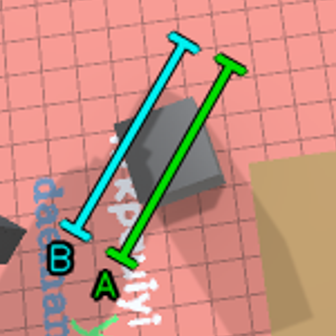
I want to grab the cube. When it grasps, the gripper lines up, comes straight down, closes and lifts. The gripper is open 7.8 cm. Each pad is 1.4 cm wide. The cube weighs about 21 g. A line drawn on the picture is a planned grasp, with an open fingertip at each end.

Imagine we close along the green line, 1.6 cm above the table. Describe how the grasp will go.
It's held firmly, and lifts cleanly.
